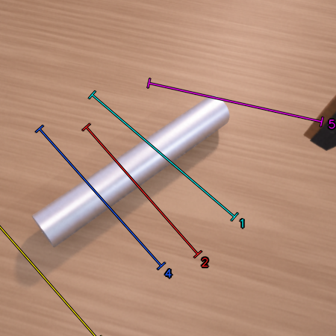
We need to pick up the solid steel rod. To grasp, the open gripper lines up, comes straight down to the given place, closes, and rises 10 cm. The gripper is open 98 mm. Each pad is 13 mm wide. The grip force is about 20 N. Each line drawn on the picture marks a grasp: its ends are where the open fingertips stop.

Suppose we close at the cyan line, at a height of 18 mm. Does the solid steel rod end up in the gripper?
No
